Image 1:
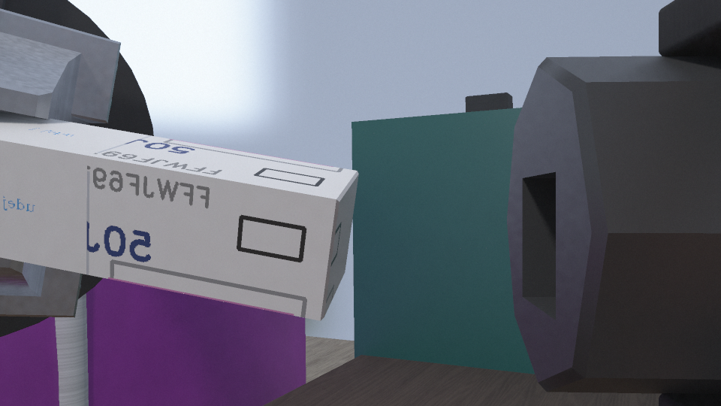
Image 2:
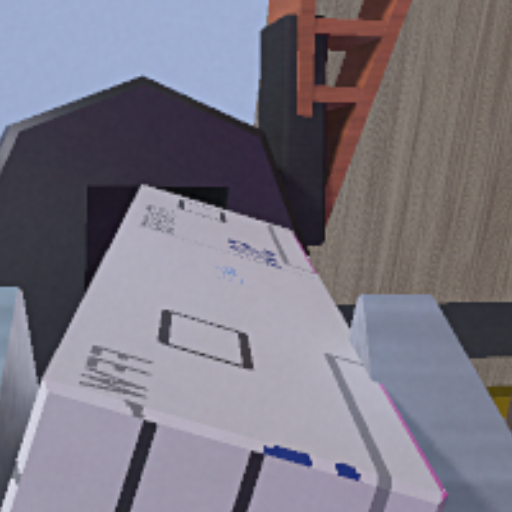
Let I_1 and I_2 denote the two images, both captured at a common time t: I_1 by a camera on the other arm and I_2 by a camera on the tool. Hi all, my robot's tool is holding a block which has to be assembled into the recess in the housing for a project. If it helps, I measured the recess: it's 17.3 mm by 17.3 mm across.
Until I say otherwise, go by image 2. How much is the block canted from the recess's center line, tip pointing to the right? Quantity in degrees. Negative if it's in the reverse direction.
10

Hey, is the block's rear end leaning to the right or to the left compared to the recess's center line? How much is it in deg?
10 deg left

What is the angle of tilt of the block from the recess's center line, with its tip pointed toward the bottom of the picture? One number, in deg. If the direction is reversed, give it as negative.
-3

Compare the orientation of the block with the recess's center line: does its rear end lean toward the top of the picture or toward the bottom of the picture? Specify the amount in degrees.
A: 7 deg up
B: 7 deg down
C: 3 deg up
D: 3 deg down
D

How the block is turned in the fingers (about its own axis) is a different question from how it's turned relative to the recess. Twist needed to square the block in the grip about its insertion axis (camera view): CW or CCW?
CCW

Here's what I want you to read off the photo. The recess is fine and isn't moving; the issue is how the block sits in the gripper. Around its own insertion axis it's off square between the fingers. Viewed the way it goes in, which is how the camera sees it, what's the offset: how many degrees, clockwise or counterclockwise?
16 degrees clockwise

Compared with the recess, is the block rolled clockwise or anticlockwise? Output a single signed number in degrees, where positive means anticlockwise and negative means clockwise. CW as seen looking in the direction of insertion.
-16
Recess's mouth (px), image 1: (537, 241)
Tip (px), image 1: (342, 241)
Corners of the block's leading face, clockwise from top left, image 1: (359, 171), (345, 273), (323, 321), (339, 199)
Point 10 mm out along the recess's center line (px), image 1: (460, 241)
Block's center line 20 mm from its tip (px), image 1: (200, 215)
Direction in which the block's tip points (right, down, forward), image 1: [0.98, 0.17, -0.10]
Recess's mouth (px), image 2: (157, 257)
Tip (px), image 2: (193, 281)
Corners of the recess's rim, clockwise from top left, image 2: (87, 185), (228, 187), (225, 327), (83, 329)
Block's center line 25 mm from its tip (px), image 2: (192, 331)
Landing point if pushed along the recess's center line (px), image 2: (157, 257)
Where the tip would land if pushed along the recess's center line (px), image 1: (537, 241)
